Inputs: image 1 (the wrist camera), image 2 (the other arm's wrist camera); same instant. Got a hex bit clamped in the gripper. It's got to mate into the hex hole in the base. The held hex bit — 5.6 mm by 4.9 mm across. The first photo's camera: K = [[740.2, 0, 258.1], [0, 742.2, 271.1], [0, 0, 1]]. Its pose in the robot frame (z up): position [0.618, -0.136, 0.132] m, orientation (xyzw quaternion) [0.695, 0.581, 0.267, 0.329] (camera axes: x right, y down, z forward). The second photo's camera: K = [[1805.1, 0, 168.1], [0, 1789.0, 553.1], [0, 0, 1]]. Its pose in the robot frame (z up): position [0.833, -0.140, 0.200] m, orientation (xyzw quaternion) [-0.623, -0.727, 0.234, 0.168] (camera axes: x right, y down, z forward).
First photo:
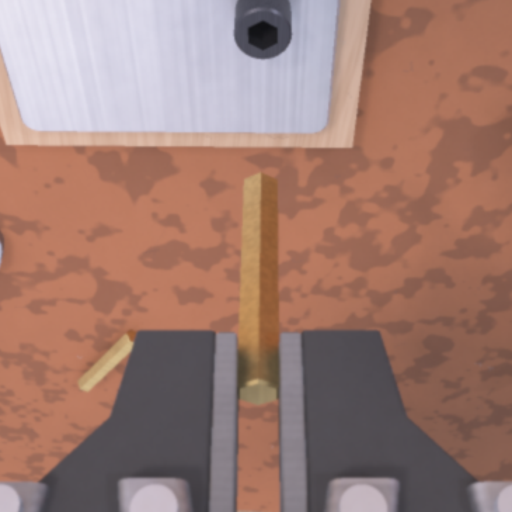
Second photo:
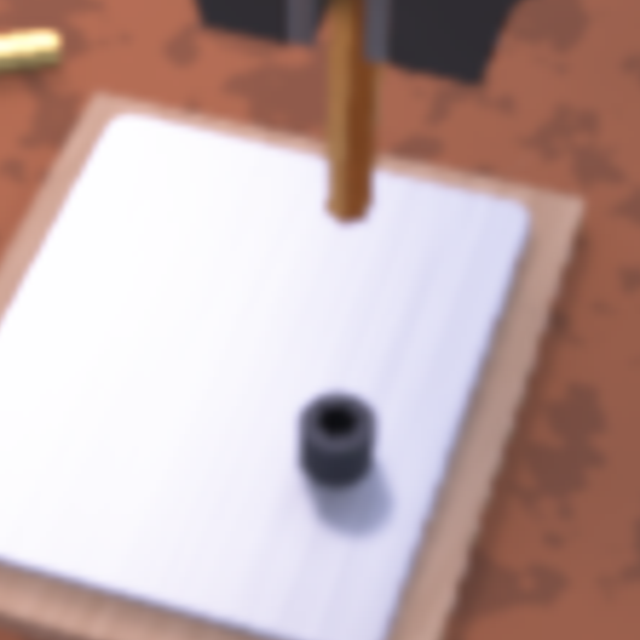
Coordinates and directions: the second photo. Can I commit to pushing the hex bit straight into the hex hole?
Yes. It's lined up and straight, so push it straight in.
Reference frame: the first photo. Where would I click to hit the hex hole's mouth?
(262, 35)
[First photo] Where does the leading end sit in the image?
(260, 185)
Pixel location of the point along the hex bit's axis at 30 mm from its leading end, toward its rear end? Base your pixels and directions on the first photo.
(258, 359)
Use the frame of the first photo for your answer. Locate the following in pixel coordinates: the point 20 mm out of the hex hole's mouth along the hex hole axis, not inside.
(261, 105)
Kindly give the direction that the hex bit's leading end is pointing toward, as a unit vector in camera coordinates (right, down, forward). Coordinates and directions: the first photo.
[0.01, -0.77, 0.64]
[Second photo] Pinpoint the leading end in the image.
(348, 210)
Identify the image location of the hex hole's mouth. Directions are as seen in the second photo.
(337, 421)
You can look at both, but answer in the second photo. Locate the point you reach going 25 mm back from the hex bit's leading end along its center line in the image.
(358, 33)
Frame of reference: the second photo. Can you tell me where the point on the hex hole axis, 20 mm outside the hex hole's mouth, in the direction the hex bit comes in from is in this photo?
(342, 319)
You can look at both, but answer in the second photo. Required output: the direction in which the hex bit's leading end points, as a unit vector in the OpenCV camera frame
[0.05, 0.55, 0.83]
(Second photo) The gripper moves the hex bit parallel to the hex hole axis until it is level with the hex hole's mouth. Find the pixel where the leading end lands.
(337, 420)
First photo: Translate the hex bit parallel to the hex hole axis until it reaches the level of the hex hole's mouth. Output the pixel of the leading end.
(262, 35)
